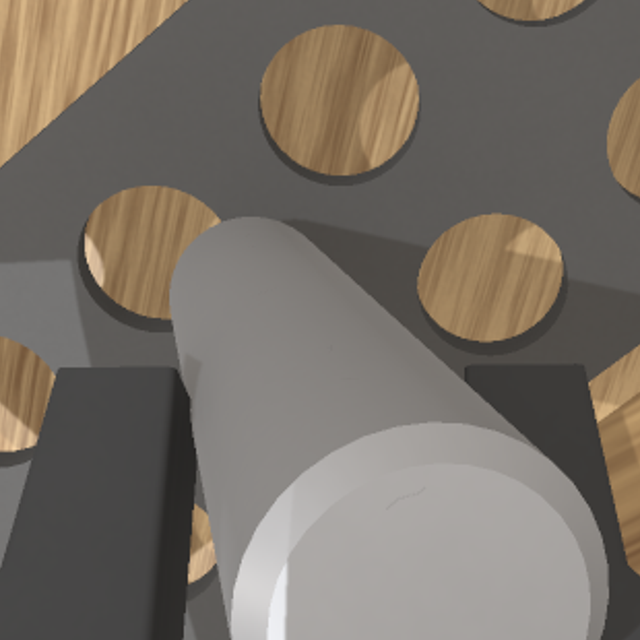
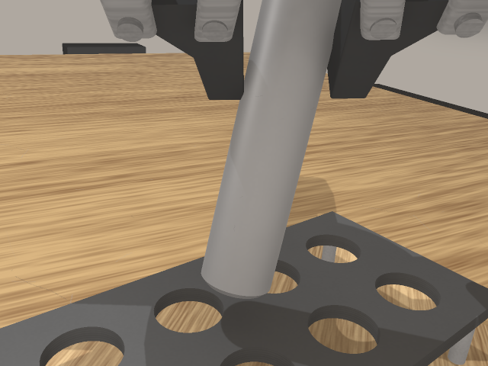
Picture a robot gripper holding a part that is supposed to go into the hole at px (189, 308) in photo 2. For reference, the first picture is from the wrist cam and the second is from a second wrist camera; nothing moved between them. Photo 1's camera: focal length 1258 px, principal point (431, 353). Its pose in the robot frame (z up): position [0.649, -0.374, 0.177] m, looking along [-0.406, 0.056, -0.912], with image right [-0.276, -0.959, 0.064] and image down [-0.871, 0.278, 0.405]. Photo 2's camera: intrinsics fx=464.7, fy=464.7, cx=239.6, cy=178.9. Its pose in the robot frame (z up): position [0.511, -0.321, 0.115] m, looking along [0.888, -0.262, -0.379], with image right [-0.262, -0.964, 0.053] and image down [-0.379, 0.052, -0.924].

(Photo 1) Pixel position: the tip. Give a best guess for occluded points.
(250, 295)
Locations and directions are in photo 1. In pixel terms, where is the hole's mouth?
(156, 261)
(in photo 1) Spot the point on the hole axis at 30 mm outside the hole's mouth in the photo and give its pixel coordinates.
(113, 368)
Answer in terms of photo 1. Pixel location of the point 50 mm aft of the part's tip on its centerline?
(315, 411)
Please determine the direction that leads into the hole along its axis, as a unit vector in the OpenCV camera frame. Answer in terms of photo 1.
[-0.06, -0.40, 0.91]
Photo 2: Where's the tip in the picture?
(234, 284)
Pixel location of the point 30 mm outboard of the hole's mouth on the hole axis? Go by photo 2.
(190, 204)
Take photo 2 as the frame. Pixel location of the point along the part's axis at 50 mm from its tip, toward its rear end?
(282, 84)
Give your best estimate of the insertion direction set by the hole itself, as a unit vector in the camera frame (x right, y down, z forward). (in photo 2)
[-0.05, 0.92, 0.38]
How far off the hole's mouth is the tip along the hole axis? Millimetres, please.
9.0 mm
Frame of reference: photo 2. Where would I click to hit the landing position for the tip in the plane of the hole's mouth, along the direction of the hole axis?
(232, 313)
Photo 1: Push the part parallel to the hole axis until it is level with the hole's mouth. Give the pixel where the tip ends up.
(255, 267)
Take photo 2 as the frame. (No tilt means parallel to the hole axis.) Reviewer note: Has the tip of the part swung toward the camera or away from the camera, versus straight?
The tip has swung 11° toward the camera.
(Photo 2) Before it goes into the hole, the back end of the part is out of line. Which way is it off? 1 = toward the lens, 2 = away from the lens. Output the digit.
2
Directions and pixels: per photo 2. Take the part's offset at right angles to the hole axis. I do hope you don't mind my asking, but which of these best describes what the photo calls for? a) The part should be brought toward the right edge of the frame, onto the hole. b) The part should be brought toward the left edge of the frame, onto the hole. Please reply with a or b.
b
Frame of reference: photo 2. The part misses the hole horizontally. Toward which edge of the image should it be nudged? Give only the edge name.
left
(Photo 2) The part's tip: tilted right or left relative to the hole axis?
Left
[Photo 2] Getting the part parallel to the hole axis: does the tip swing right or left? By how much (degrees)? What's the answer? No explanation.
Right, 10°
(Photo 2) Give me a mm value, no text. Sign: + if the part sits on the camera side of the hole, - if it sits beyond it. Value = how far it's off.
1.6
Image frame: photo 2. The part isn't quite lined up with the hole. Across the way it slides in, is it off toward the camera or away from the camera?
toward
